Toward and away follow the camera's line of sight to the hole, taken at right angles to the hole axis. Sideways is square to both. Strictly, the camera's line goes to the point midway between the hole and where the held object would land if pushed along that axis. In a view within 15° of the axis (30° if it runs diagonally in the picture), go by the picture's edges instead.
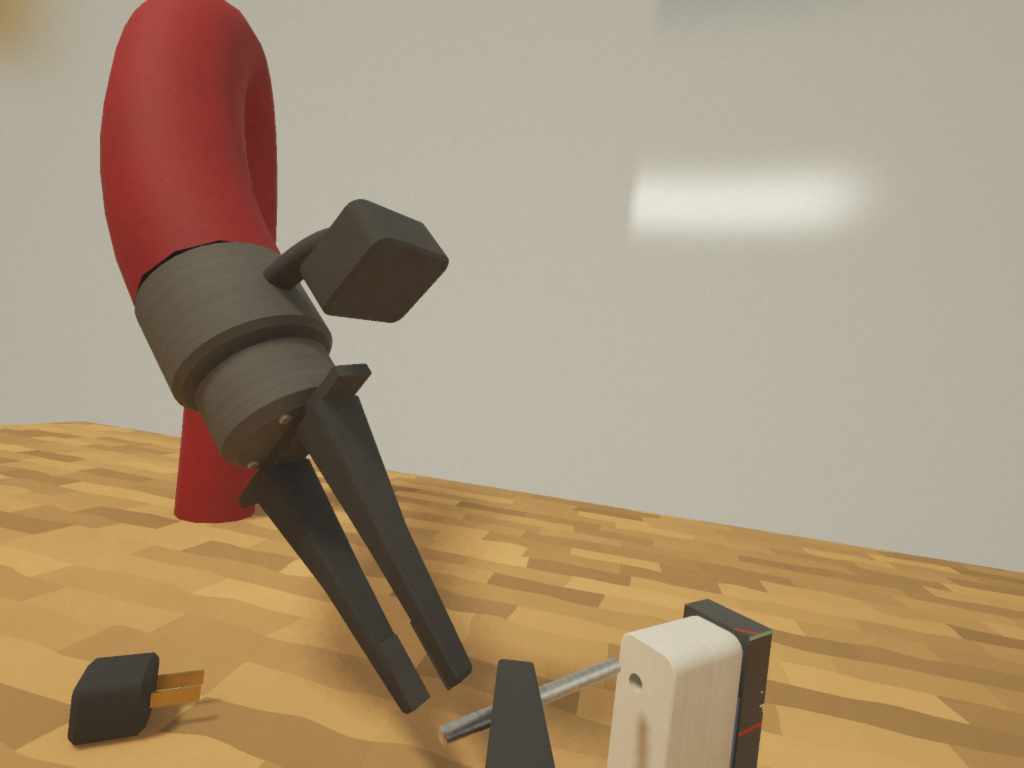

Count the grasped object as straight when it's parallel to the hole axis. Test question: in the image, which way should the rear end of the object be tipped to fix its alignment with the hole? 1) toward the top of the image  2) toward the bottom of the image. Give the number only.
1
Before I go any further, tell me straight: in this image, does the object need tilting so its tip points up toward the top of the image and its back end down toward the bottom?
No
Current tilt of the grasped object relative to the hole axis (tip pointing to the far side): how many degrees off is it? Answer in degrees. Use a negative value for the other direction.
-3.0
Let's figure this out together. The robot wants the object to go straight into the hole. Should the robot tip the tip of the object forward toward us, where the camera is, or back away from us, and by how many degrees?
Back away from us, 3.0 degrees.
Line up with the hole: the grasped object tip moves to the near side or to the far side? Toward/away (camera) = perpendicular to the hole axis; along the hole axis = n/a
far side
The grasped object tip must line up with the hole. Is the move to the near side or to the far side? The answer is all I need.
far side
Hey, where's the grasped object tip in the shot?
(616, 665)
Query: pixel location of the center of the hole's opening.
(635, 683)
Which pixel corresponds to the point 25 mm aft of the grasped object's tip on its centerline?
(548, 692)
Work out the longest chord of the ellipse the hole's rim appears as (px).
21 px
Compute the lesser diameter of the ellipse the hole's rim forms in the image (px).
12 px
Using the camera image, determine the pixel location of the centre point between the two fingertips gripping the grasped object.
(511, 696)
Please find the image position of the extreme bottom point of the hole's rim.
(639, 692)
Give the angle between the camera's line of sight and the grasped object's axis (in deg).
51.0°
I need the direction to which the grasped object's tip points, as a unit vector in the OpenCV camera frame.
[0.83, 0.01, 0.55]
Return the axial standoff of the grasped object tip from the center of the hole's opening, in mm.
11 mm
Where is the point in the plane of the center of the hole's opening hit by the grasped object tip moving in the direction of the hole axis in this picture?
(643, 657)
